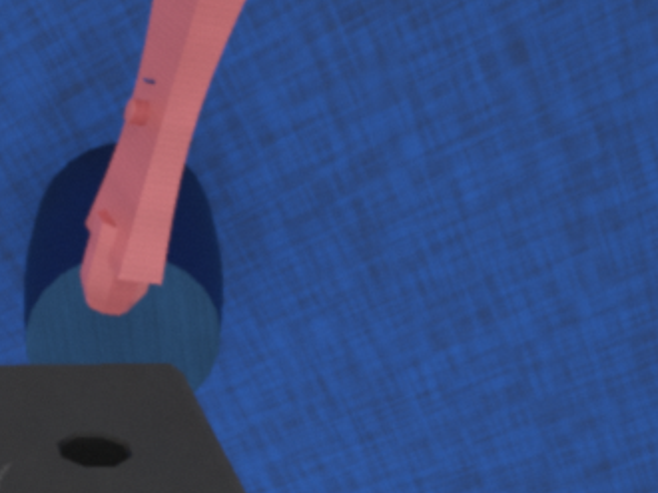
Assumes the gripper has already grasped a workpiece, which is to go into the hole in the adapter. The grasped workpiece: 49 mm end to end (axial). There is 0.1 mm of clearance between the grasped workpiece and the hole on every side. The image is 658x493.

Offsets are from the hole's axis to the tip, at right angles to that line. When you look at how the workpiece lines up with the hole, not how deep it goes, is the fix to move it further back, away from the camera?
No
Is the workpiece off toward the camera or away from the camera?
away from the camera
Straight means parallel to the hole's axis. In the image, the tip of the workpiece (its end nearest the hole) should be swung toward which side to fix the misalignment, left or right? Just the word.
right
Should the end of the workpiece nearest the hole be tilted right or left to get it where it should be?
right
